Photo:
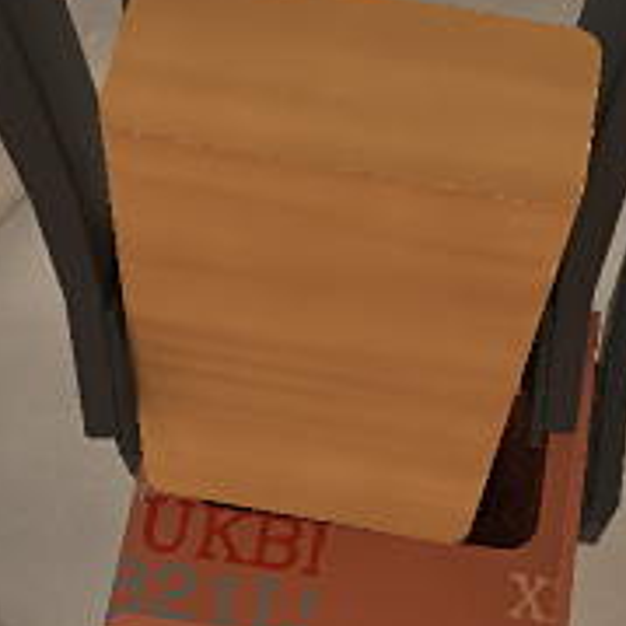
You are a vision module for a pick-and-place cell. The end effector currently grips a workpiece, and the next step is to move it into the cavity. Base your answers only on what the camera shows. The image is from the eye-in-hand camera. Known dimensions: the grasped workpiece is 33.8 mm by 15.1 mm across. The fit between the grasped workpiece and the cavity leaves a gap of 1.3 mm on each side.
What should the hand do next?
Tilt the workpiece's back end 3.0° left, pivoting on its tip. Move the workpiece 6 mm right. Then push it straight in.
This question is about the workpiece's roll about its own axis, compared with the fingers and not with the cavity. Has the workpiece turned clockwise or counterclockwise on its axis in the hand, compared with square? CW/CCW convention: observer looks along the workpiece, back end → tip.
Clockwise
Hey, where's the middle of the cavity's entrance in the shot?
(370, 449)
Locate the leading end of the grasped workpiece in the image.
(316, 450)
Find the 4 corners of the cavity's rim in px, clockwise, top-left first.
(214, 350), (553, 398), (535, 554), (182, 502)
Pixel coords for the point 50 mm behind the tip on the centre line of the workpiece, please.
(342, 198)
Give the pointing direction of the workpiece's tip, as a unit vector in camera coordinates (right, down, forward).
[-0.04, 0.44, 0.90]
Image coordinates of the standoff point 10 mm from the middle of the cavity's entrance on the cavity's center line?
(372, 409)
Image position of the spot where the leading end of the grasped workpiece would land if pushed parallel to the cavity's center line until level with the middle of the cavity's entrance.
(316, 454)
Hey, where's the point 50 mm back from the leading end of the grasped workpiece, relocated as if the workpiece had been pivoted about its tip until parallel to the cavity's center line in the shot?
(309, 193)
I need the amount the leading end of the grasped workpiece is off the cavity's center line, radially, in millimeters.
6 mm
